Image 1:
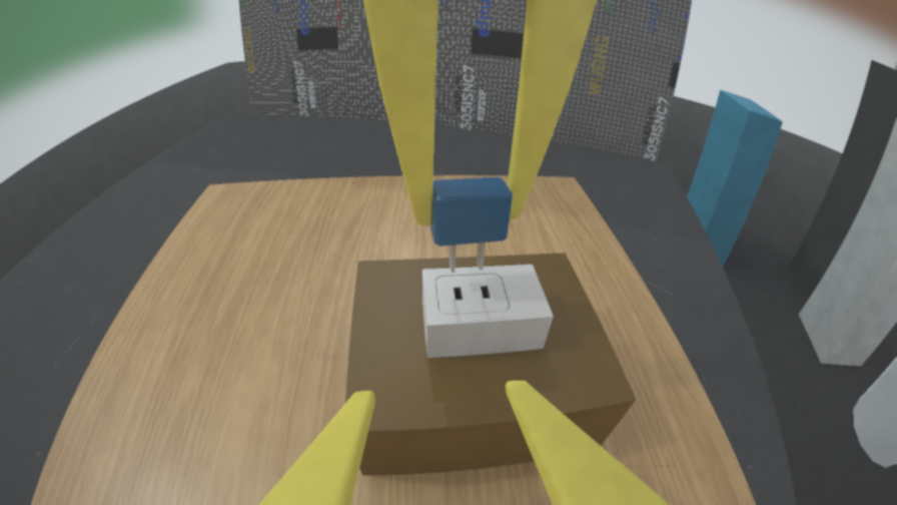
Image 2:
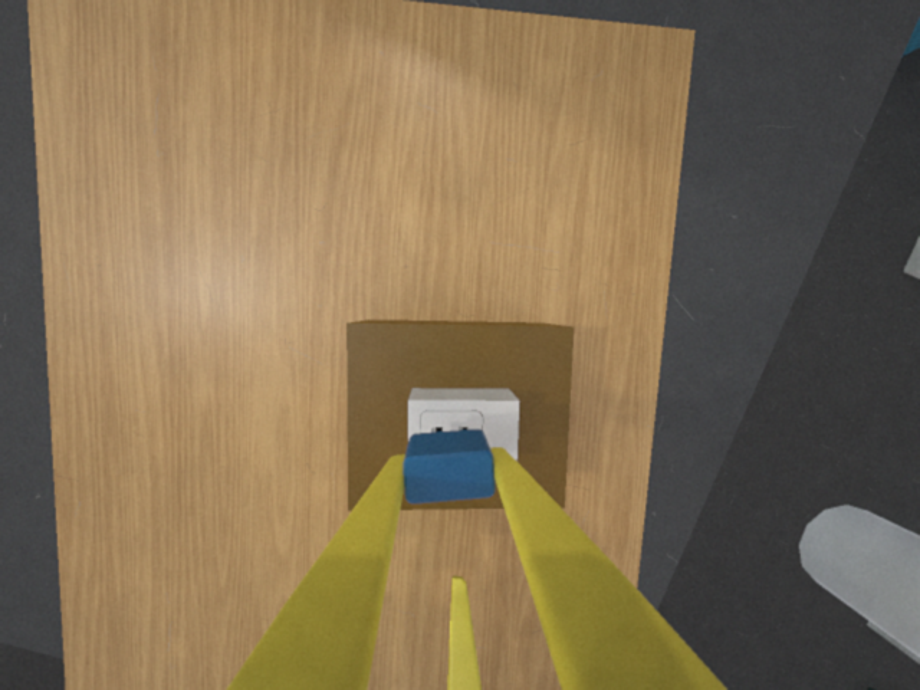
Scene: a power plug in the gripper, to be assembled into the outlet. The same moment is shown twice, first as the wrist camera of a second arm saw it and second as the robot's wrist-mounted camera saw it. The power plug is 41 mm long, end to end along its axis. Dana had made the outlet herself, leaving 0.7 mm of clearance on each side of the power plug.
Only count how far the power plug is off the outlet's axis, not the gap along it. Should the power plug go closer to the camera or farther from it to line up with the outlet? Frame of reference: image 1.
Closer
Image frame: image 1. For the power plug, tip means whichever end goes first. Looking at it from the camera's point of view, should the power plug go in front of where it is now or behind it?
front
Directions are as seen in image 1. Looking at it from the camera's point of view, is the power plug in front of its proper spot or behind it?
behind
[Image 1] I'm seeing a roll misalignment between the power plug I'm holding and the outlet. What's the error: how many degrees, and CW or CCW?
4° CCW
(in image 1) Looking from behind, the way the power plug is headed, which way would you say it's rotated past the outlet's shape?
Counterclockwise.
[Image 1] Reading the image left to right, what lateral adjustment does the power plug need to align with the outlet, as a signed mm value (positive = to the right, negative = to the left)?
+4 mm
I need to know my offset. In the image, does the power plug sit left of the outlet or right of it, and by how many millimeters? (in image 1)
Left of it, 4 mm
